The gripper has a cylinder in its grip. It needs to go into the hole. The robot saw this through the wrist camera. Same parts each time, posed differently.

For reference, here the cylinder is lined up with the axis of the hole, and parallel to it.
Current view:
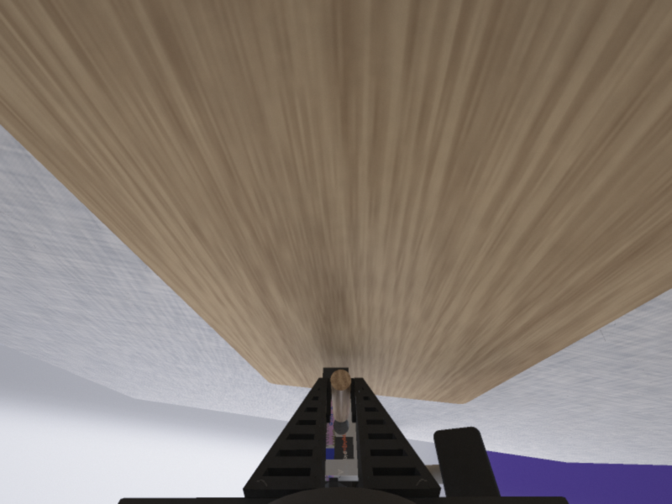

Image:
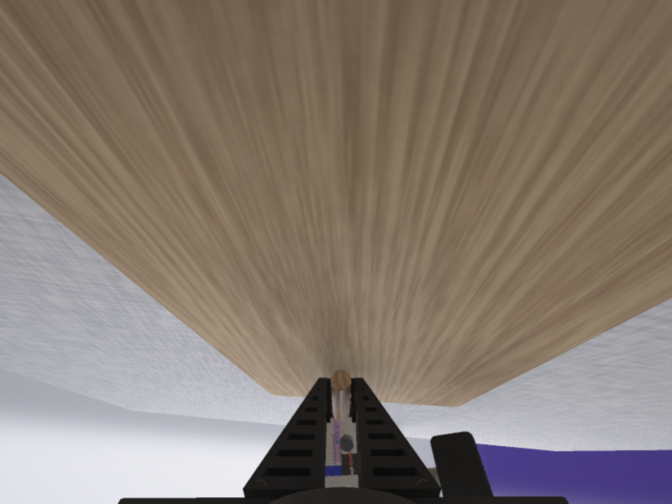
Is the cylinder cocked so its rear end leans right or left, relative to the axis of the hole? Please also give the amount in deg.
0°

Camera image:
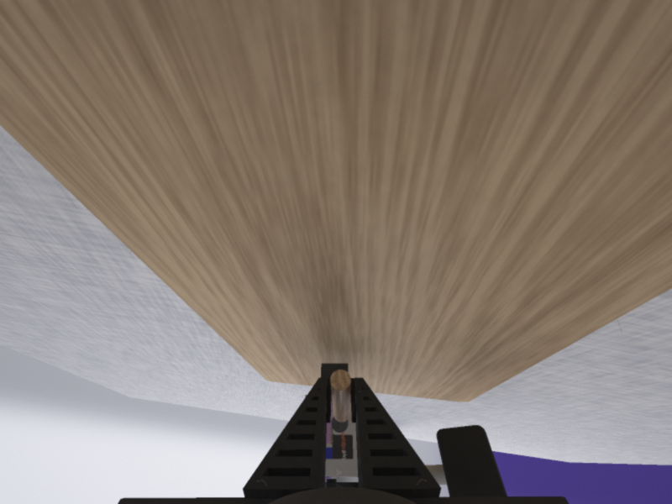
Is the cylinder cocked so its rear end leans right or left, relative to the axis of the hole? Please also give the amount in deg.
0°

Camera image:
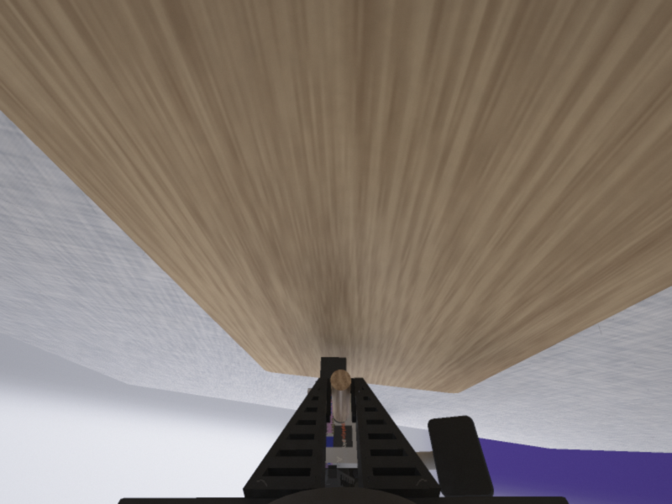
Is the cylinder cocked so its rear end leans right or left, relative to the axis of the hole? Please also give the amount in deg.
Left, 2°

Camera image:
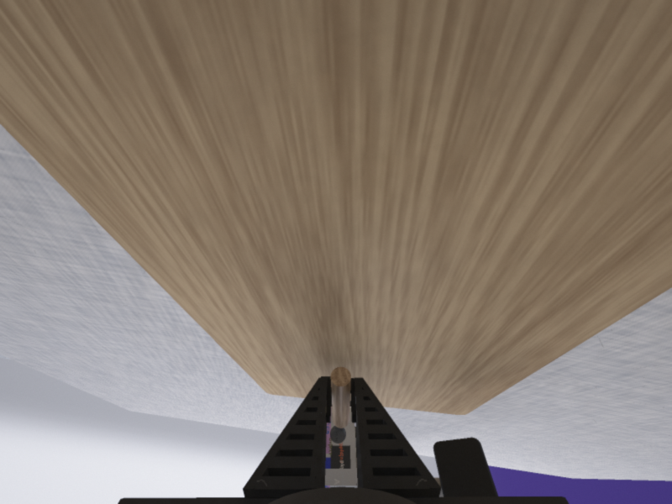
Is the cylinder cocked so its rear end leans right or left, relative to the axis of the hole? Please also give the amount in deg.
0°
